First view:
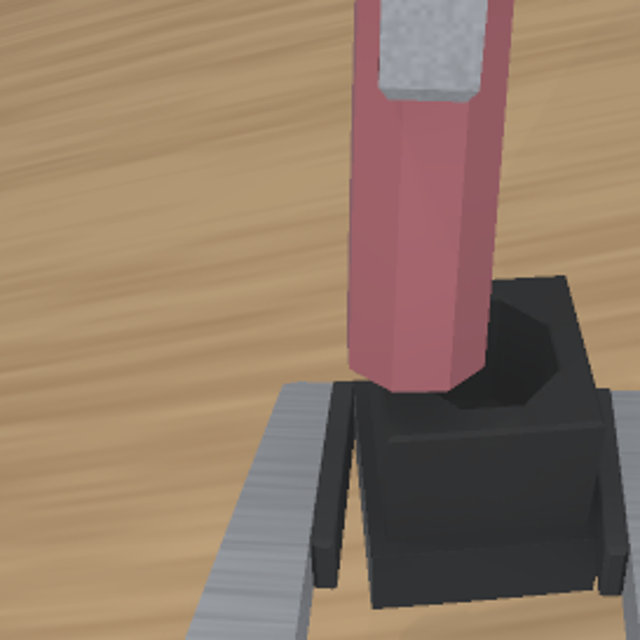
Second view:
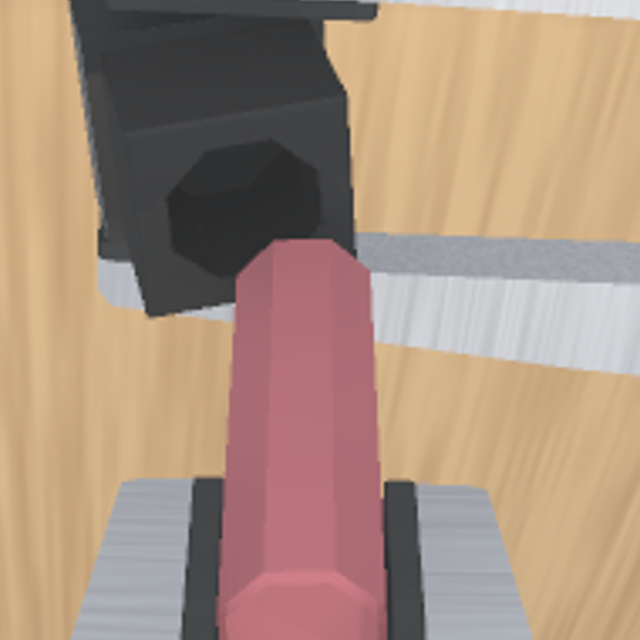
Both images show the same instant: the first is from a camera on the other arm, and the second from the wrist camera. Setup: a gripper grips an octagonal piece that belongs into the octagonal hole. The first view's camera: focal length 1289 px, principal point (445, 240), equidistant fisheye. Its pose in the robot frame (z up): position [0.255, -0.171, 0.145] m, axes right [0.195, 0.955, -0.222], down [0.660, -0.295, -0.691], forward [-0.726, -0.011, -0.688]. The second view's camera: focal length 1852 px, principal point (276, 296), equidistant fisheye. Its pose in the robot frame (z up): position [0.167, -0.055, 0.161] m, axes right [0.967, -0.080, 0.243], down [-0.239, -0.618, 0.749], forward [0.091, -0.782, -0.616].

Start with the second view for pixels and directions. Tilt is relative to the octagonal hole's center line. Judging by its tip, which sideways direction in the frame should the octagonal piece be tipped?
Left
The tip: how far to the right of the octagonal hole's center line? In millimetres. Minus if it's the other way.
+2.1
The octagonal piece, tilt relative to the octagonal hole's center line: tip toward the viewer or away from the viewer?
Away
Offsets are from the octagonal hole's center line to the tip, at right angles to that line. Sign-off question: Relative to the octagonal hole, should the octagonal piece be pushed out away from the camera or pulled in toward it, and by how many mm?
In toward the camera, 7.3 mm
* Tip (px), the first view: (414, 357)
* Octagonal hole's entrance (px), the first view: (482, 350)
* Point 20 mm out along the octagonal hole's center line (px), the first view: (497, 174)
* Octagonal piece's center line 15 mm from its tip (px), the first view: (422, 197)
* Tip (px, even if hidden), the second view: (304, 292)
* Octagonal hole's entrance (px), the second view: (245, 211)
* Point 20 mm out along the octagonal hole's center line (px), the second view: (299, 351)
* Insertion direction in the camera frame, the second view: [-0.21, -0.56, 0.80]
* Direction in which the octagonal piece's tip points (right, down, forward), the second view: [0.02, -0.55, 0.84]
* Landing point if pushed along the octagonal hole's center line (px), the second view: (294, 267)
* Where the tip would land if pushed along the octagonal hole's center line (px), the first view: (413, 387)
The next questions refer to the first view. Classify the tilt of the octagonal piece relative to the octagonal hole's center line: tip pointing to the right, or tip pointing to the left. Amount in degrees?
0.4° left
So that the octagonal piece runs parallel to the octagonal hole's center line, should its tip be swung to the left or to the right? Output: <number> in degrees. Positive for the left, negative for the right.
-0.4
